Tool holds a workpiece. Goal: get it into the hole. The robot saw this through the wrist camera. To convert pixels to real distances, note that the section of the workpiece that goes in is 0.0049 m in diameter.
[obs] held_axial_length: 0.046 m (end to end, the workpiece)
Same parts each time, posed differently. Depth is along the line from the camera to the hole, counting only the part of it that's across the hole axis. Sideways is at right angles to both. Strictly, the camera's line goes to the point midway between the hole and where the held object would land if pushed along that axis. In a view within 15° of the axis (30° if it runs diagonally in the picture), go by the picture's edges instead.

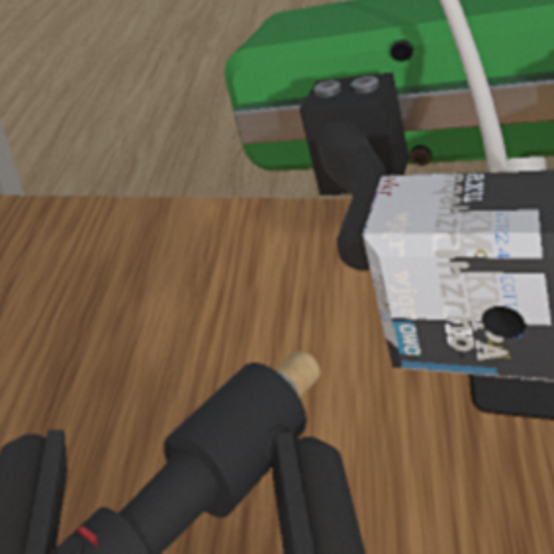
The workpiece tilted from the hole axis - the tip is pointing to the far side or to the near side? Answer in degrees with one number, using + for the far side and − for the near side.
-1.2

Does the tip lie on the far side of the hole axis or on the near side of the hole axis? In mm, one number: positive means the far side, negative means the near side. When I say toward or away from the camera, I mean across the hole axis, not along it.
15.0

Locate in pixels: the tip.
(306, 364)

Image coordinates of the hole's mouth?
(503, 322)

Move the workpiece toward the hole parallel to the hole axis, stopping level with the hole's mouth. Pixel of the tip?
(310, 351)

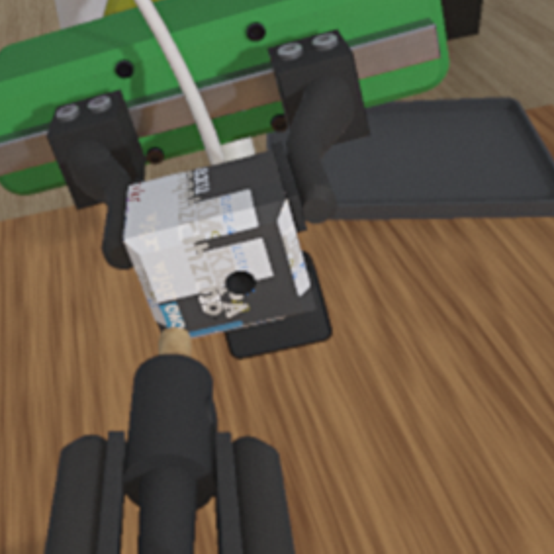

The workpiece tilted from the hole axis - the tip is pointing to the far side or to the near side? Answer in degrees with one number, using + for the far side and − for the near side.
-1.6

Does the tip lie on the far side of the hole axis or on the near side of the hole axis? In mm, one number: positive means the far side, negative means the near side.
3.3

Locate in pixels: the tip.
(175, 338)

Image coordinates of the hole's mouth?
(240, 282)

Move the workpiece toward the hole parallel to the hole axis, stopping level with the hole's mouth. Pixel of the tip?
(174, 302)

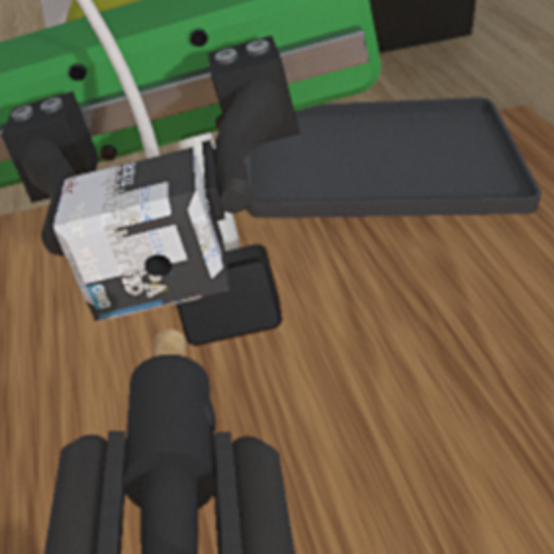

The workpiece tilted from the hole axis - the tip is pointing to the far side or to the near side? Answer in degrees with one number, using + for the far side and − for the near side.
0.0

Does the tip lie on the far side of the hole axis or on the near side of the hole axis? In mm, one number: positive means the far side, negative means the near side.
-0.9

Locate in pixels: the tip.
(169, 341)

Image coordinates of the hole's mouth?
(158, 265)

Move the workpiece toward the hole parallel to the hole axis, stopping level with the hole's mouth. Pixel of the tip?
(169, 261)

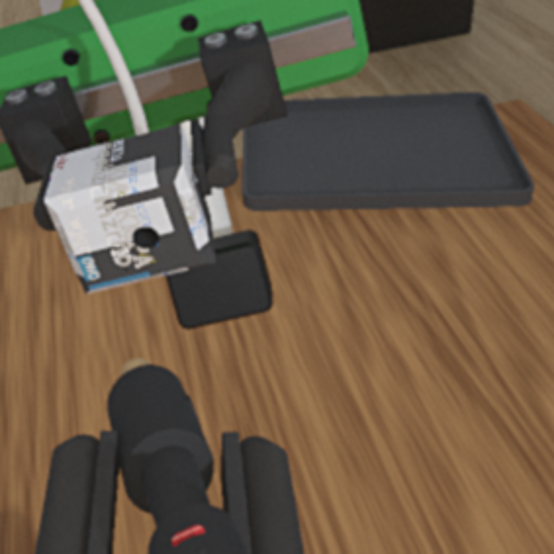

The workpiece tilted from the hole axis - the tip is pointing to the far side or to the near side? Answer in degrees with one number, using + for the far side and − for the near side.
17.3

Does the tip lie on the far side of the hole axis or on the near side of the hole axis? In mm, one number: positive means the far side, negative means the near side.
6.7

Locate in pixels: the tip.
(136, 371)

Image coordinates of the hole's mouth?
(145, 237)

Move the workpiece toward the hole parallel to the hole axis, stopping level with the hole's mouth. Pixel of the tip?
(142, 267)

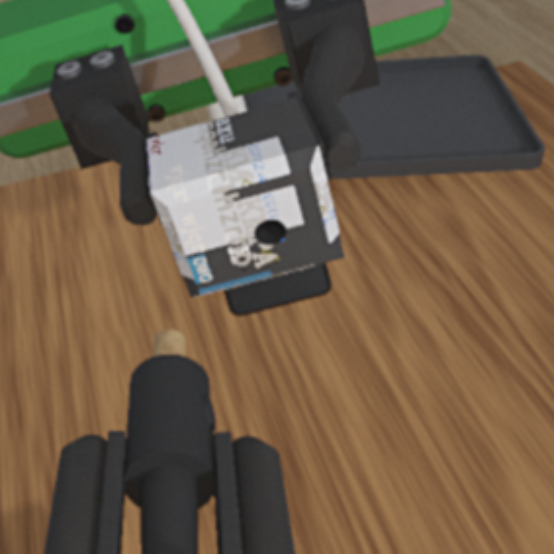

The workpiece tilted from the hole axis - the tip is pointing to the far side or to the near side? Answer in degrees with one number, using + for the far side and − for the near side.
3.0

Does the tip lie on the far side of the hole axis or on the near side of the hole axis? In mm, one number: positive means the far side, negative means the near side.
10.4

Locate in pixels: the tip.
(169, 341)

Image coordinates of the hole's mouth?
(270, 232)

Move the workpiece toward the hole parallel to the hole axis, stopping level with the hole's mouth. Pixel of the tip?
(166, 300)

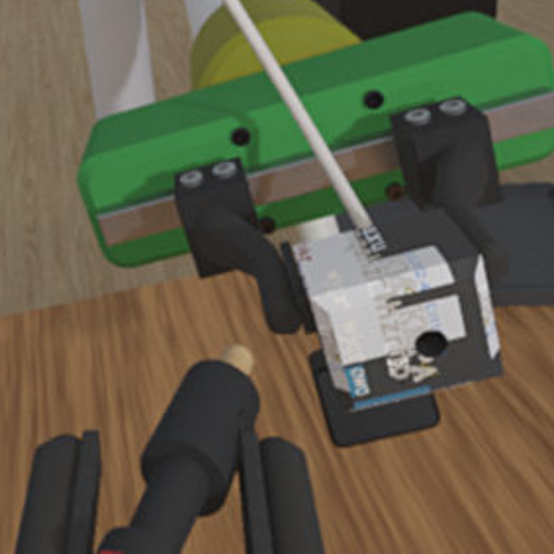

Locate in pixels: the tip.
(238, 357)

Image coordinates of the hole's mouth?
(431, 343)

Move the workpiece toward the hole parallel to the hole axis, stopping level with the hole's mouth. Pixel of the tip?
(236, 345)

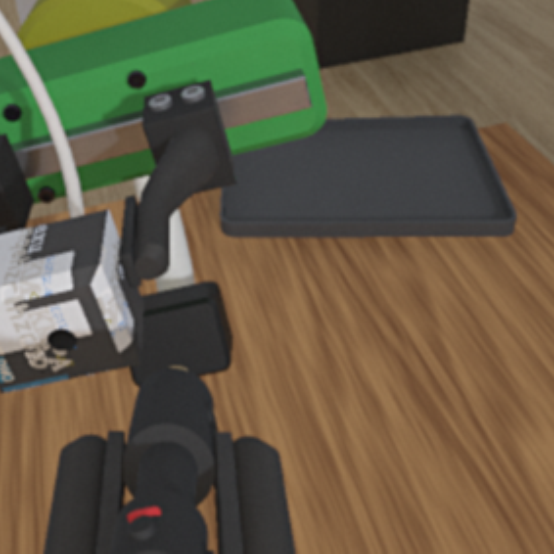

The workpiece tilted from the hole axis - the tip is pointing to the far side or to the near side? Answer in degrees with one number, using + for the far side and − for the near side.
21.0

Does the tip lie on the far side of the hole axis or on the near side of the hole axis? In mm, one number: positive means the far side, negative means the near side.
-3.1

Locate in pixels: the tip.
(177, 380)

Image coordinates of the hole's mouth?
(62, 340)

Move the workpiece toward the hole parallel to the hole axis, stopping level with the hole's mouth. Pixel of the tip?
(176, 335)

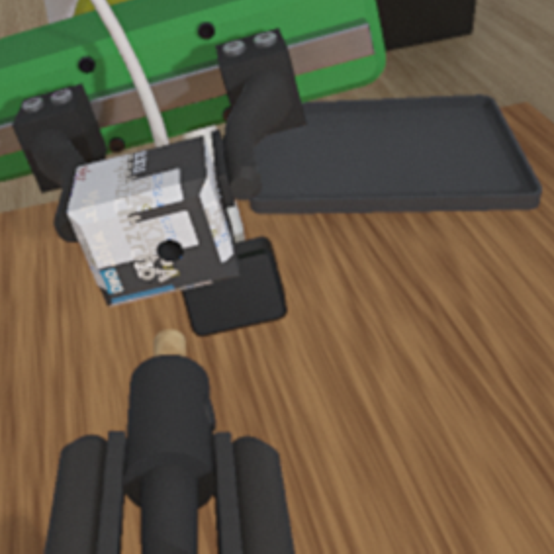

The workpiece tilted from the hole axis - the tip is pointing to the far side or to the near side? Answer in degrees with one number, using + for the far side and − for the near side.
0.0

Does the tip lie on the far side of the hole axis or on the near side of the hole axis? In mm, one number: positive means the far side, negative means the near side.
0.0

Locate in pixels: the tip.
(169, 341)

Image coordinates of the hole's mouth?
(169, 250)

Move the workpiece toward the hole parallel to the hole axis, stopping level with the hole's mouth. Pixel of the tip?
(169, 250)
